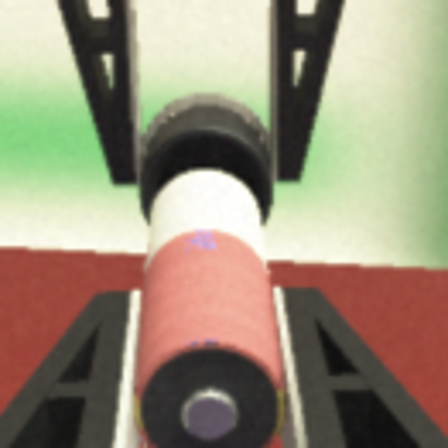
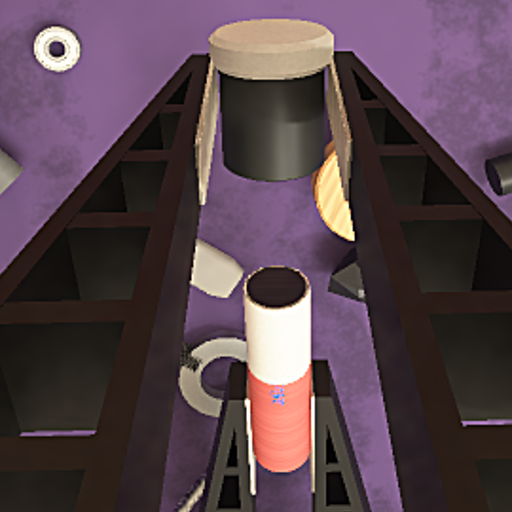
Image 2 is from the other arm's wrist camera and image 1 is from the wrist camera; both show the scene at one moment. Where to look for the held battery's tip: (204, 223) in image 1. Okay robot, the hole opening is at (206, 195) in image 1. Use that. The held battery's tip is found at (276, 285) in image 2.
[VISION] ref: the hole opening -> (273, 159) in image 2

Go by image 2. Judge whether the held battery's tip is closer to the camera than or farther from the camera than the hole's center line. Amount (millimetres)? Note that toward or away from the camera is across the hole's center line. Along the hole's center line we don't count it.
closer, 3 mm
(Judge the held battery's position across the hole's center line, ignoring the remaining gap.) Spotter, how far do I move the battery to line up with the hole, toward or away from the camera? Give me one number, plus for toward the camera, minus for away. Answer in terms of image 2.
-3 mm
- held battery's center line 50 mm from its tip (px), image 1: (209, 410)
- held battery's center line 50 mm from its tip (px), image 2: (281, 445)
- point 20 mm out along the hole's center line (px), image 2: (275, 245)
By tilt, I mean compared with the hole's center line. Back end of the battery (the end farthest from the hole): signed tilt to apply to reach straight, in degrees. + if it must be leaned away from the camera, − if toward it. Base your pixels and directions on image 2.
-6°
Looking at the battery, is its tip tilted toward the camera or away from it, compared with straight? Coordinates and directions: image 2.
toward
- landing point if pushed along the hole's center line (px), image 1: (205, 176)
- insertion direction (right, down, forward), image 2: [-0.02, -0.95, -0.32]
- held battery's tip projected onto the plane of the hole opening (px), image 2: (273, 165)
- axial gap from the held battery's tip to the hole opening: 28 mm
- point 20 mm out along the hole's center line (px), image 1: (205, 228)
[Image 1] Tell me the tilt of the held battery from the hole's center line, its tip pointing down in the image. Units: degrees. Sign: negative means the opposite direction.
-6
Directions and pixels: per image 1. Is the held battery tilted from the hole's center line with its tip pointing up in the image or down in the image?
up
